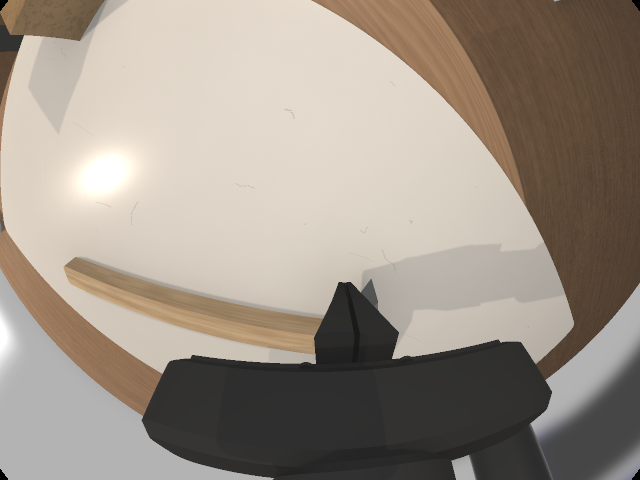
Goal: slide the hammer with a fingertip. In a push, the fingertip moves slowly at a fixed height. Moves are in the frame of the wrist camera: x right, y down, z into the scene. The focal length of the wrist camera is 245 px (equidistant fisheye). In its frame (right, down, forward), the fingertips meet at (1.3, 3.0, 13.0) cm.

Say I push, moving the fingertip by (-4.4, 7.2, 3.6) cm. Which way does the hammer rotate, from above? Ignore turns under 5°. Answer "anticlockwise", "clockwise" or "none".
anticlockwise

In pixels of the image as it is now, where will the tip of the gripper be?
(280, 374)

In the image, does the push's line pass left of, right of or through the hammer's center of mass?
Left of it

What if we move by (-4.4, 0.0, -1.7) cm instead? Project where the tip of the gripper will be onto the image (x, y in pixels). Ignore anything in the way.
(256, 302)

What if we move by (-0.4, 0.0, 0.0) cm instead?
(336, 295)
